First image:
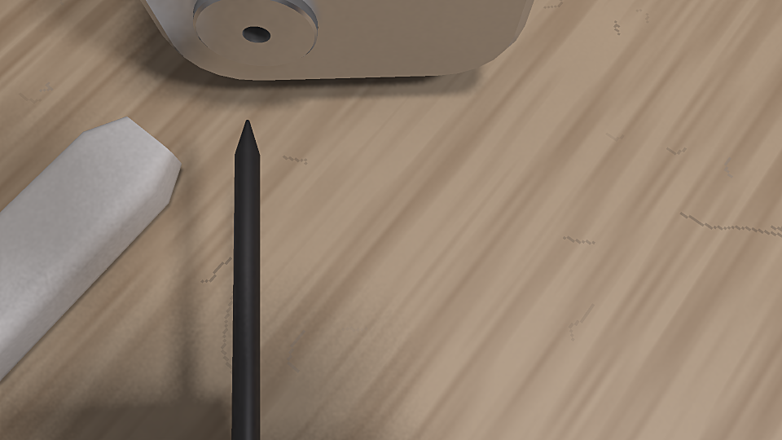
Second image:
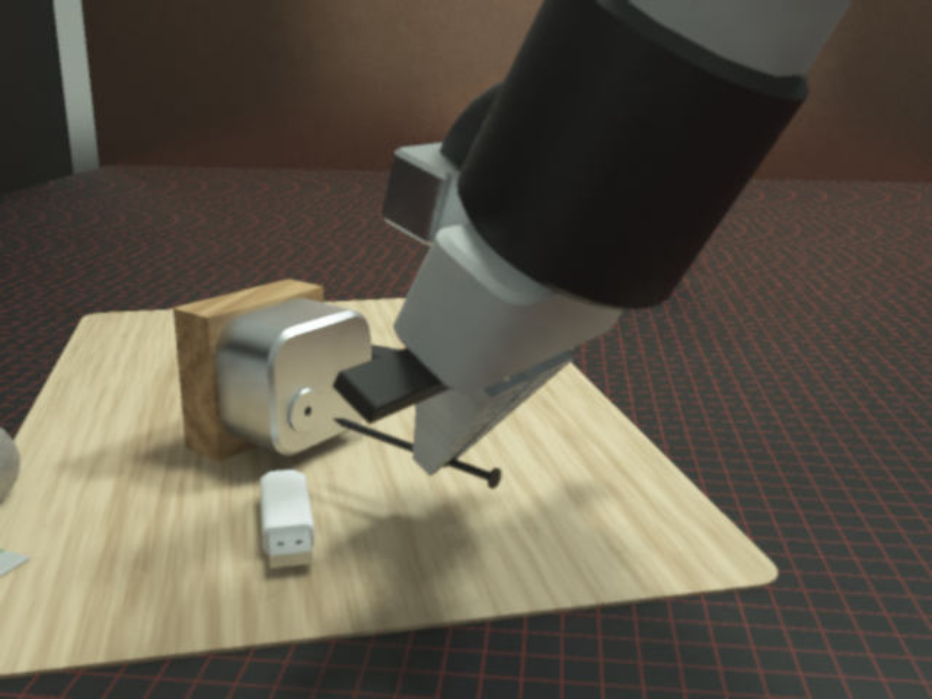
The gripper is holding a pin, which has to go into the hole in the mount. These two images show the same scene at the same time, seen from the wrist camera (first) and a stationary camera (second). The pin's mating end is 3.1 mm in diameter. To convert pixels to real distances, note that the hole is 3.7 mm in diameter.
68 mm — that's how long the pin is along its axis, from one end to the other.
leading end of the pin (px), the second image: (333, 418)
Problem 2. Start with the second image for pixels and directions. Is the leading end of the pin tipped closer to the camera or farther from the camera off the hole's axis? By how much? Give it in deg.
3° closer
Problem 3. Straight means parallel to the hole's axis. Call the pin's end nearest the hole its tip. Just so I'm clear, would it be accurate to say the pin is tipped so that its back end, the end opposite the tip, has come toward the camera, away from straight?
No
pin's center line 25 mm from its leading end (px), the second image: (388, 439)
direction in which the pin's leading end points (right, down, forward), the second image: [-0.81, -0.23, 0.54]
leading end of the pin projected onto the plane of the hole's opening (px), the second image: (306, 410)
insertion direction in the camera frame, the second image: [-0.80, -0.20, 0.57]
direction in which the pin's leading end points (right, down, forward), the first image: [-0.06, -0.97, 0.25]
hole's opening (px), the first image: (256, 34)
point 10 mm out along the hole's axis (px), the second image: (328, 417)
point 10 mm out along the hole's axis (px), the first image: (253, 102)
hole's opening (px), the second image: (307, 411)
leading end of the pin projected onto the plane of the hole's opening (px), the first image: (251, 32)
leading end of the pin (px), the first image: (247, 120)
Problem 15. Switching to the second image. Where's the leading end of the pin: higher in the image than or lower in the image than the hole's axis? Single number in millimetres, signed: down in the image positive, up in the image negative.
-0.2
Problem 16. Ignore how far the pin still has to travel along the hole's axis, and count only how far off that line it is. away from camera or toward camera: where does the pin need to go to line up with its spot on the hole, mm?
away from camera, 0.7 mm
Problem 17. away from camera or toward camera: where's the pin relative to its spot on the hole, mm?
toward camera, 0.7 mm
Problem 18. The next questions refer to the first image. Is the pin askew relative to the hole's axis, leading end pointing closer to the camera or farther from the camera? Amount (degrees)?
2° closer
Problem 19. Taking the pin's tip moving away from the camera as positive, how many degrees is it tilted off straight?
-2°
